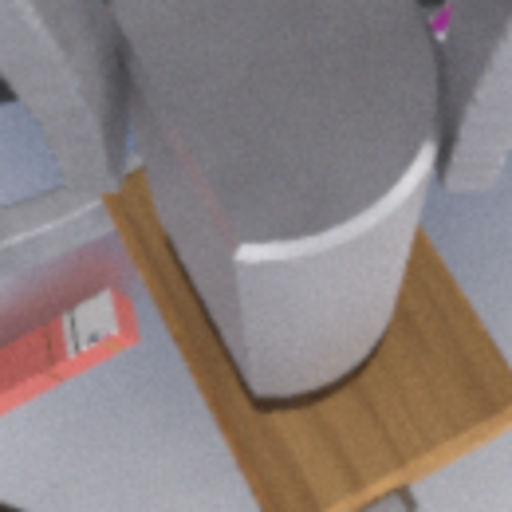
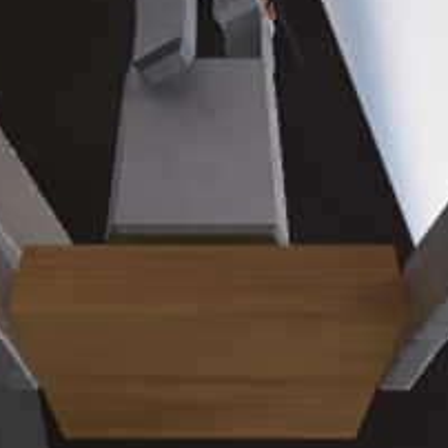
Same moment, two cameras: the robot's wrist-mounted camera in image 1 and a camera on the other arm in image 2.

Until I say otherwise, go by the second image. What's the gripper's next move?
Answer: It's lined up and straight, so slide it straight in.
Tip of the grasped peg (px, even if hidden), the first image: (270, 272)
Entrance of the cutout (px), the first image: (270, 289)
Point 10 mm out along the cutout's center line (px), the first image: (268, 267)
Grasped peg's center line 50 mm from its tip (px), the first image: (260, 109)
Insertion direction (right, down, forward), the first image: [0.02, 0.39, 0.92]
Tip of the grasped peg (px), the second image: (197, 269)
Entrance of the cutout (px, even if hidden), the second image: (196, 300)
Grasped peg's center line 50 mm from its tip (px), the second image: (199, 115)
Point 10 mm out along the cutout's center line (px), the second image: (196, 261)
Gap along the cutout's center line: 8.1 mm
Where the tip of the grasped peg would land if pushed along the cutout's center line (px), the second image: (196, 300)
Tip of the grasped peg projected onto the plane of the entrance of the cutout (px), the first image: (271, 289)

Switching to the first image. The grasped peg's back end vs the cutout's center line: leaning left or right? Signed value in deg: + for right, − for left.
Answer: 0
